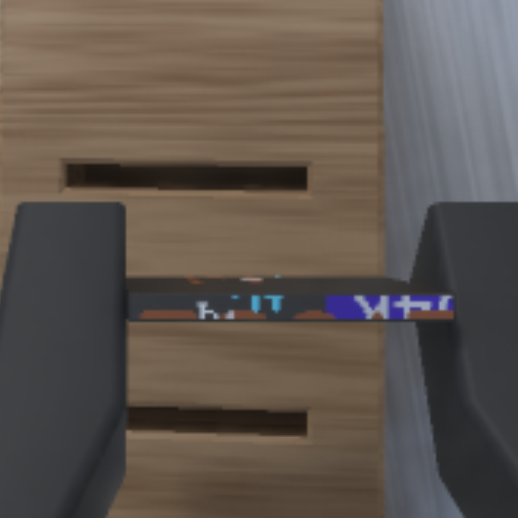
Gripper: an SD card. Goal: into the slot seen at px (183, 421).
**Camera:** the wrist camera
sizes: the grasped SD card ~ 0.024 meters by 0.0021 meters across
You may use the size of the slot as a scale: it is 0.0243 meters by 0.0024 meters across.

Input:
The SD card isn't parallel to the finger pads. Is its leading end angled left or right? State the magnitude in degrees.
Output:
0°
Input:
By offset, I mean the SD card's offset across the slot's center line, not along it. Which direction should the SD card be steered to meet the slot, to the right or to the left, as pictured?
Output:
It should be steered to the left.
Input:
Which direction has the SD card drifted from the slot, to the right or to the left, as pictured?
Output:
It has drifted to the right.
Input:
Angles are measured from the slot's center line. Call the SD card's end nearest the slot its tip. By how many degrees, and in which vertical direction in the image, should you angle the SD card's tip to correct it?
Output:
4° up
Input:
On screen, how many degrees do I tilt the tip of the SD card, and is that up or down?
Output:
4°, up
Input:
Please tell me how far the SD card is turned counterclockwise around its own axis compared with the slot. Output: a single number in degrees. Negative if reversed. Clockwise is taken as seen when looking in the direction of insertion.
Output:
+1
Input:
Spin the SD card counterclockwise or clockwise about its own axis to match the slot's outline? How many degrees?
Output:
Clockwise, 1°
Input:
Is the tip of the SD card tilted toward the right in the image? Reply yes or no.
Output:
no
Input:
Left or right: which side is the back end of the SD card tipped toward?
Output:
Right
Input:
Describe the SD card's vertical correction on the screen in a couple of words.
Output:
Move it down
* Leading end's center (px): (252, 287)
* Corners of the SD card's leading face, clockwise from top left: (123, 276), (381, 276), (382, 299), (123, 299)
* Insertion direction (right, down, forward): [0.12, 0.09, 0.99]
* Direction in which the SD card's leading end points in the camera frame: [-0.02, 0.16, 0.99]
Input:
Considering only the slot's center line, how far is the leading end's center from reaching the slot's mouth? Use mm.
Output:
Unclear from nearly end-on: about 7 to 24 mm. A side view would help.
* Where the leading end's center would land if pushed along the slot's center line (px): (258, 276)
